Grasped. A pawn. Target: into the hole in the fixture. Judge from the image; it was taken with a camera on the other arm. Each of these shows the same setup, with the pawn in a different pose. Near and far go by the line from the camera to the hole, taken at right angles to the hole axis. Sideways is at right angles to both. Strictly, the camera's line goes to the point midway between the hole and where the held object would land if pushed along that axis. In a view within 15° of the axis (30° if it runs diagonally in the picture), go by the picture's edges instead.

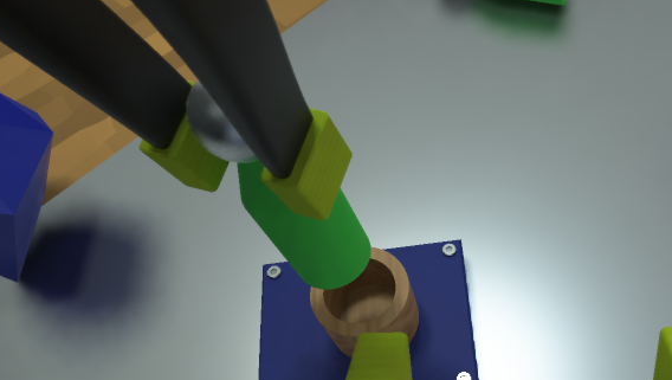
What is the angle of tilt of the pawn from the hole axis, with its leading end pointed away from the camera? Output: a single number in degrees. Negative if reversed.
-5

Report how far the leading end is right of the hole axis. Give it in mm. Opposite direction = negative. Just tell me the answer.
-2.3

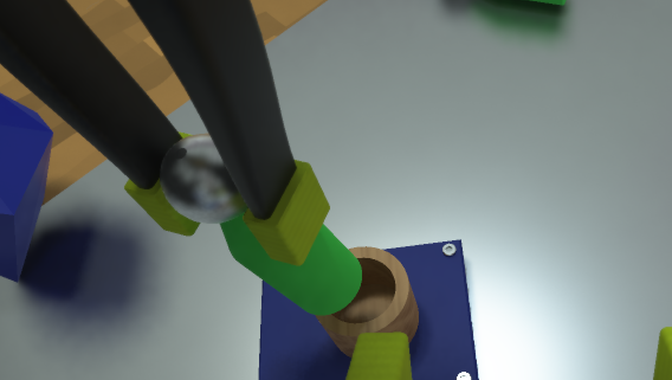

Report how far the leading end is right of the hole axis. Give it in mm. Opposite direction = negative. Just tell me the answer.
-7.8

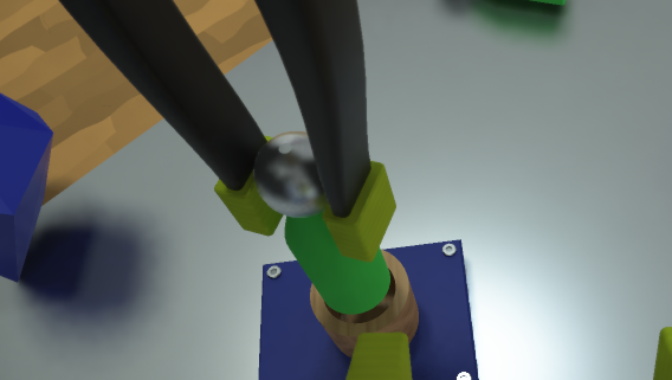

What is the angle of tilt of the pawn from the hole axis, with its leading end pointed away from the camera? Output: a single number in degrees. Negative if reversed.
0

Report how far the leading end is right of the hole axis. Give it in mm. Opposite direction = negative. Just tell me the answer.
-0.1

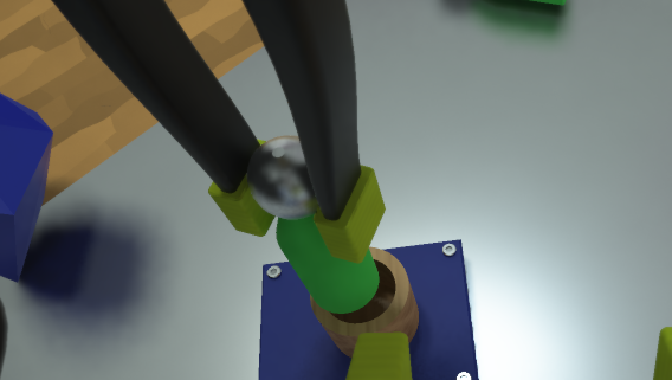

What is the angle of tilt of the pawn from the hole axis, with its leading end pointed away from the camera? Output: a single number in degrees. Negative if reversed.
1

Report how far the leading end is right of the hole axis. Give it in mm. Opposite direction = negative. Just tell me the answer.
-3.3
